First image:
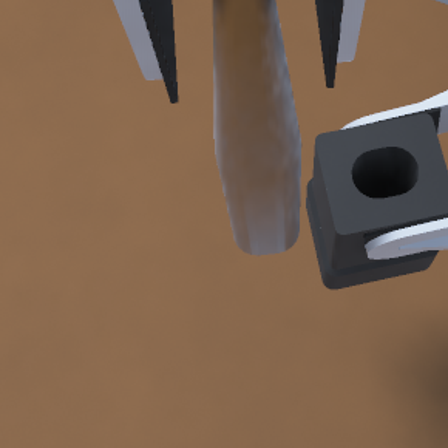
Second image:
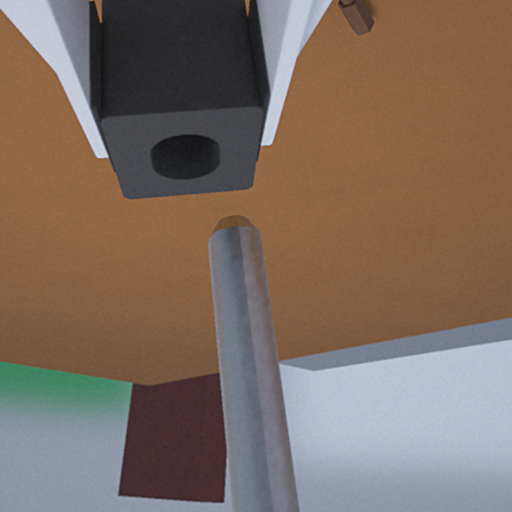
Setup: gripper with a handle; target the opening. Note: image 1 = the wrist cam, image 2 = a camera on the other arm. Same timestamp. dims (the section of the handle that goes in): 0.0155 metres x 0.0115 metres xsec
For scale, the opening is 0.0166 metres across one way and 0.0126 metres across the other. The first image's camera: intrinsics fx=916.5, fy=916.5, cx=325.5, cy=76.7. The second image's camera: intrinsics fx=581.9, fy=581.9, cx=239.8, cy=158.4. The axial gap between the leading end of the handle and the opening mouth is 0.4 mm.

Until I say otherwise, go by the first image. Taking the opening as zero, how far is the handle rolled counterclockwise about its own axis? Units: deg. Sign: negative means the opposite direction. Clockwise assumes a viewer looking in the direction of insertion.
-6
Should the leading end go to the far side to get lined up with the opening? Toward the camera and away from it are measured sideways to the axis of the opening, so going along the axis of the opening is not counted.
yes
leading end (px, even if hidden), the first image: [266, 234]
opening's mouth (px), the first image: [385, 172]
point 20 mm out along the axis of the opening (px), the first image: [393, 143]
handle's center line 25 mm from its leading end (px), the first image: [263, 203]
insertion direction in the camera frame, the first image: [-0.03, 0.42, 0.91]
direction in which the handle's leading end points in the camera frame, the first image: [-0.03, 0.42, 0.91]
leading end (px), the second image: [232, 223]
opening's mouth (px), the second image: [186, 158]
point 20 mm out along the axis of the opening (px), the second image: [194, 263]
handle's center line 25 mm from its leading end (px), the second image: [244, 333]
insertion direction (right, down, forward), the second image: [-0.11, -0.87, 0.48]
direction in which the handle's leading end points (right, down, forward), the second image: [-0.11, -0.87, 0.48]
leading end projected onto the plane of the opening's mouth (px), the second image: [232, 222]
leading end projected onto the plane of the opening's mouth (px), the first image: [266, 235]
